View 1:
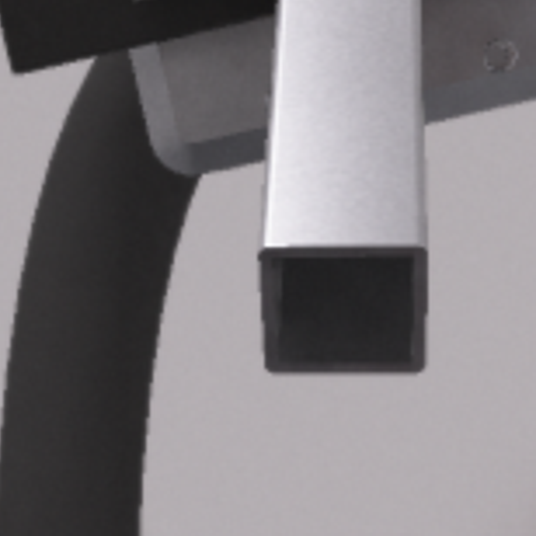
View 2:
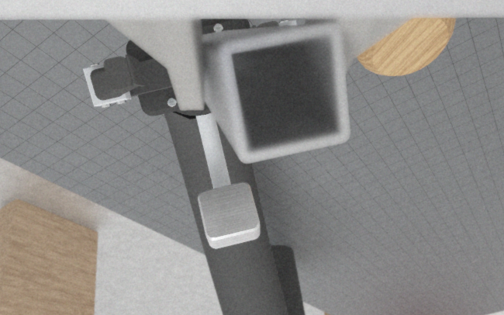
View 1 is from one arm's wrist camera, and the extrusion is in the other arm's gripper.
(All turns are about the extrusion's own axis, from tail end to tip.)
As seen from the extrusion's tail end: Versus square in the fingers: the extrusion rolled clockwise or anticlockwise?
anticlockwise
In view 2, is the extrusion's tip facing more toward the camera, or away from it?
away
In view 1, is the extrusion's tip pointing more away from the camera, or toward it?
toward
